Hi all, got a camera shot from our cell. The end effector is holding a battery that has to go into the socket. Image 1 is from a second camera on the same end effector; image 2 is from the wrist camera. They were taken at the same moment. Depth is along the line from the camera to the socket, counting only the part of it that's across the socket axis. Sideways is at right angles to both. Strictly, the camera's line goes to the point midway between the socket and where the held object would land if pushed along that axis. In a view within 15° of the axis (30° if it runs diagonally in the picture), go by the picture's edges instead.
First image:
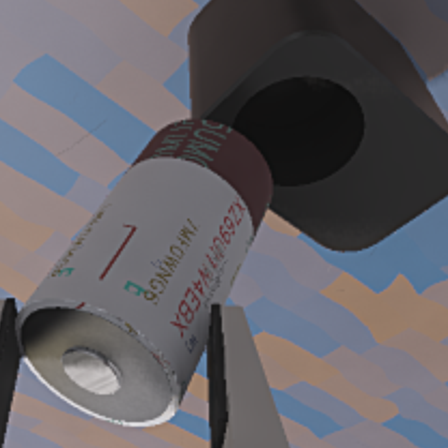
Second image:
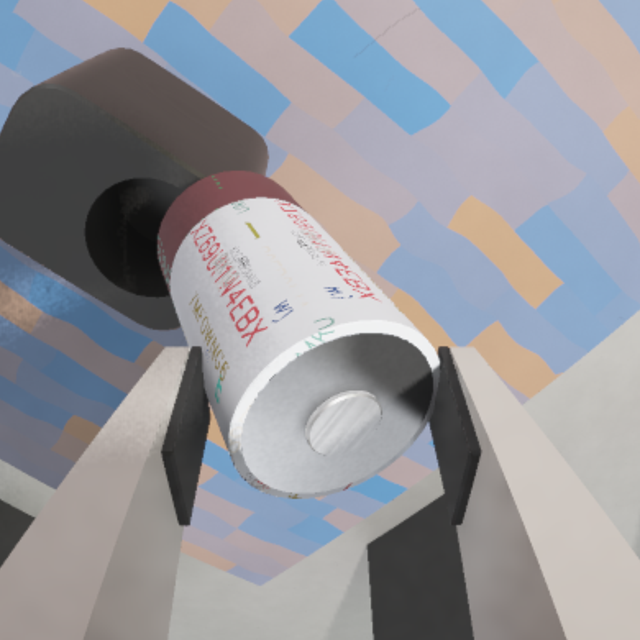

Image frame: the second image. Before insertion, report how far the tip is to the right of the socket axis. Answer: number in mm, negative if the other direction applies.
18.2

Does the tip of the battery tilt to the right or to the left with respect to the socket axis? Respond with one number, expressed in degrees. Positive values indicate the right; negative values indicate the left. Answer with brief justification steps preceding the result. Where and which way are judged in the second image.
Tip at [230, 240]
50 mm back along its center line: [313, 375]
If it were straight, that would be at [192, 387]
The difference has a component of 106.9 px to the right
At about 6.43 px/mm, that's 106.9 / 6.43 = 16.6 mm
Its rear end leans asin(16.6 / 50) = 19° that way, so its tip points to the left
Answer: -19

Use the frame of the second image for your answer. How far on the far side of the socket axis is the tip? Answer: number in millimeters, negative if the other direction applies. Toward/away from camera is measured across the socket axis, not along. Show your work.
The second image: tip at [230, 240], socket at [147, 240]
The first image: tip at [206, 177], socket at [296, 135]
Let g be the gap along the axis, d the offset away from the second image's camera, and s the offset to the right in the second image
s ≈ 18.2 mm
In the second image it looks -8.8 mm out along the axis: 0.5 g + 0.86 d - 0.11 s = -8.8
In the first image it looks 4.1 mm out along the axis: 0.58 g - 0.55 d - 0.6 s = 4.1
Solving: g = 11.9 mm, d = -14.8 mm
Answer: -14.8
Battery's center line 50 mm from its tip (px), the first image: [119, 323]
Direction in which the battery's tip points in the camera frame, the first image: [0.39, -0.59, 0.71]
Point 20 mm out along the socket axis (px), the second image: [125, 280]
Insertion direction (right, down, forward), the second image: [0.00, -0.60, 0.80]
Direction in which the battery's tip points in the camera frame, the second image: [-0.37, -0.56, 0.74]
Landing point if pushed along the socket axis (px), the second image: [236, 218]
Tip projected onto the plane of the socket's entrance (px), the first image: [205, 149]

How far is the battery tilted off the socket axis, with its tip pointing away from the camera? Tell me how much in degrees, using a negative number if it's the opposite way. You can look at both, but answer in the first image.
6

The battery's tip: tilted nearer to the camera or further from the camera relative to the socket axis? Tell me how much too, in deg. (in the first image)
Further, 6°
